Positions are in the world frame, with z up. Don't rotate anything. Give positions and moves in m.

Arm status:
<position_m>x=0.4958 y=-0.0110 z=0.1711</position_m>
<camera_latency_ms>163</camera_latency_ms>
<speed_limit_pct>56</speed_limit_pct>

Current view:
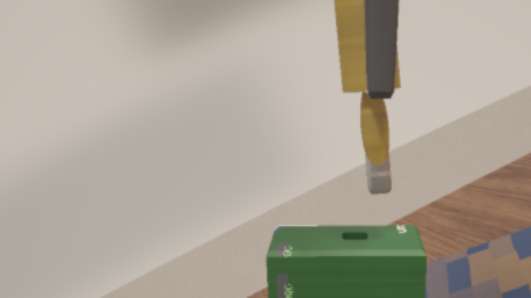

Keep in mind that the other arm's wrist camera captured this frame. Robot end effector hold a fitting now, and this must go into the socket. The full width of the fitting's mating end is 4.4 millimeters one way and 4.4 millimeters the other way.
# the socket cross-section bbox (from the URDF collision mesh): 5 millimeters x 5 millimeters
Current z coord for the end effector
0.1711
